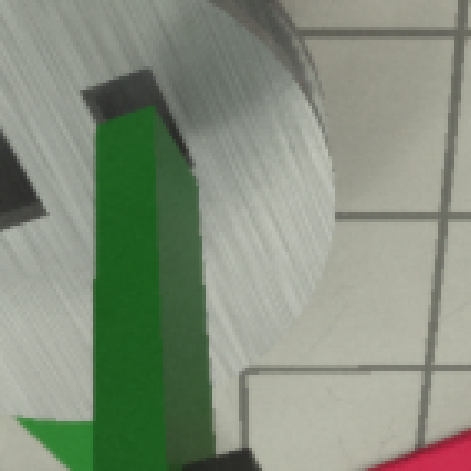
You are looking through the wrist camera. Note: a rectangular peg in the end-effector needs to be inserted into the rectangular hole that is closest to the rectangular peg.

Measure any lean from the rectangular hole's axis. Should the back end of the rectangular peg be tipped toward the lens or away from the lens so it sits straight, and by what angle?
Toward the lens, 10°
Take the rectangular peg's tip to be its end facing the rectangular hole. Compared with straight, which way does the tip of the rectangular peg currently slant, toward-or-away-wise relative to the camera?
Toward the camera
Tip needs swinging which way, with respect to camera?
Away from the camera.
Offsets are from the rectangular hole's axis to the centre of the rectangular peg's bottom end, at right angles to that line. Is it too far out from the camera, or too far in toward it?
Too far in toward the camera, 1 mm.
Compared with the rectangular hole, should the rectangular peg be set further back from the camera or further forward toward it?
Further back
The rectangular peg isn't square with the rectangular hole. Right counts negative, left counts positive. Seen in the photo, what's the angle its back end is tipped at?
-5°
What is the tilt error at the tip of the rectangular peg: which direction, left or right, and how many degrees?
Left, 5°
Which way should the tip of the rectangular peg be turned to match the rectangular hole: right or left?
Right
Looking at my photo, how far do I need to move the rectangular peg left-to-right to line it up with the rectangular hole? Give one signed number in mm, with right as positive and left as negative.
-2 mm
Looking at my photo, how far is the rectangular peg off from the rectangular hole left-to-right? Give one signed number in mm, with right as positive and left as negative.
+2 mm
